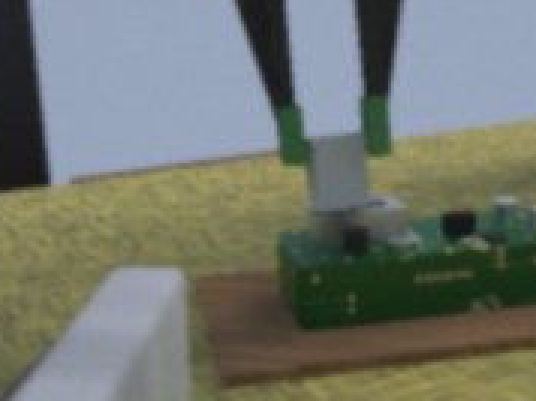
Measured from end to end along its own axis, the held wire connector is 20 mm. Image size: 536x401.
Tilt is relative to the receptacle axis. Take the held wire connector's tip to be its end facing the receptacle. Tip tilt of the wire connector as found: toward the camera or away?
As found, the tip is tilted 5.2° toward the camera.
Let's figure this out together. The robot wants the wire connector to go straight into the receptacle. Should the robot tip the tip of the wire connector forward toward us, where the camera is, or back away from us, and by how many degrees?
Back away from us, 5.2 degrees.
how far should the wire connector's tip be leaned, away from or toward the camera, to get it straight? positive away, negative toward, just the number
+5.2°
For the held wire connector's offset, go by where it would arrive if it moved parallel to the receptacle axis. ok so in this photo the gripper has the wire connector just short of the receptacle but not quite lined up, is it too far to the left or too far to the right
too far to the left
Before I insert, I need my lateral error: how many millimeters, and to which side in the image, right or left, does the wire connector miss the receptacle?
4.0 mm, left
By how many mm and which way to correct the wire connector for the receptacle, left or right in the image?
4.0 mm right
